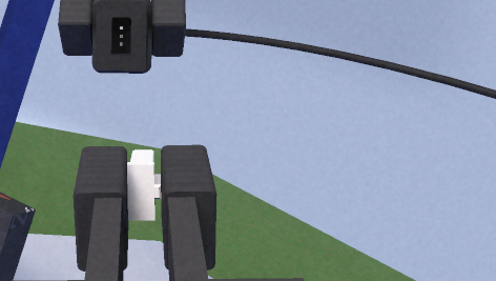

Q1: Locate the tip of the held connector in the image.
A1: (143, 171)

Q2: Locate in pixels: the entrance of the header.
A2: (121, 36)

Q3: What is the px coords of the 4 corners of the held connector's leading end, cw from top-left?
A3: (132, 149), (154, 149), (154, 192), (133, 192)

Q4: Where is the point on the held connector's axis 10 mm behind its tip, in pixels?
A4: (141, 185)

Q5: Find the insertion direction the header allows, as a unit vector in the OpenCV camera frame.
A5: [0.02, -0.08, 1.00]

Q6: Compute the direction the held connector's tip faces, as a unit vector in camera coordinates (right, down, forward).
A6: [0.06, -0.09, 0.99]

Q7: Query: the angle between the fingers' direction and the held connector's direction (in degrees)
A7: 13

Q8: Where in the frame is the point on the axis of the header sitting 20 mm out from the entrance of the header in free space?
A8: (118, 41)

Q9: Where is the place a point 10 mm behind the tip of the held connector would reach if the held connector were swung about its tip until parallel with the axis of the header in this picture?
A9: (143, 185)

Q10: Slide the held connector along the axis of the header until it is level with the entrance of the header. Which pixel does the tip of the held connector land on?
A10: (143, 143)

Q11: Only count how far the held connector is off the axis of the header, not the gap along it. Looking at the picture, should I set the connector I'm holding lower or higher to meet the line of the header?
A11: higher

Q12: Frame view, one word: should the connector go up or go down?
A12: up

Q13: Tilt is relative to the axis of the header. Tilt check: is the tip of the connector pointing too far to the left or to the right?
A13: right

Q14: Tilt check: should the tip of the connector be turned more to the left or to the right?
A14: left

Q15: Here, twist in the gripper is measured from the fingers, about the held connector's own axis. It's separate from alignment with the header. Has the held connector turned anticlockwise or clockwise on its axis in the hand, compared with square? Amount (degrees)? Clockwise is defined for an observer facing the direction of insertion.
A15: 0°

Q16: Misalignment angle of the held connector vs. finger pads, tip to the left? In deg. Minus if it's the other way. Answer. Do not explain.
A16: -2

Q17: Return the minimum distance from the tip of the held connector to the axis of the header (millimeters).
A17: 27.1
